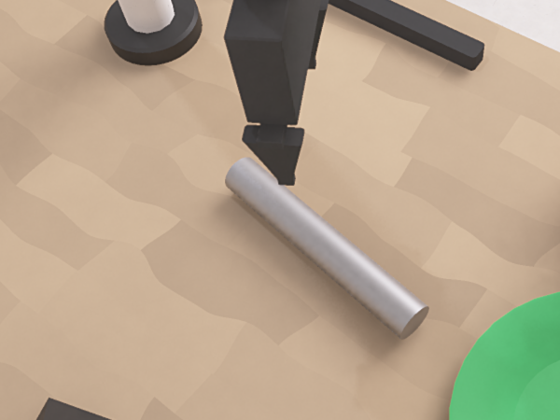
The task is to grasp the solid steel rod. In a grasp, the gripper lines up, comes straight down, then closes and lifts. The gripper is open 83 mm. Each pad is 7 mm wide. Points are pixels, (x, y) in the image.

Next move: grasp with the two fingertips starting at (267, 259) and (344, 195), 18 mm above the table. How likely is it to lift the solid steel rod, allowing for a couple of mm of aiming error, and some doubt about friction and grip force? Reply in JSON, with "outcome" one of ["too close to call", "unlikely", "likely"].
{"outcome": "too close to call"}
